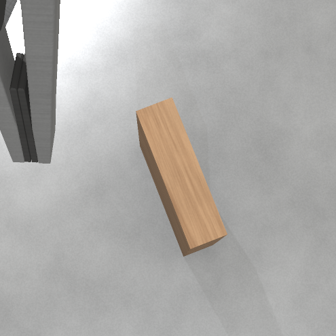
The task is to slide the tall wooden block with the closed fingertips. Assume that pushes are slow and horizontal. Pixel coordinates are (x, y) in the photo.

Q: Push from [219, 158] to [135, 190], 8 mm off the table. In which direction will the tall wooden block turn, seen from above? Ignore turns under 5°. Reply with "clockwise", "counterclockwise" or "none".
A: counterclockwise
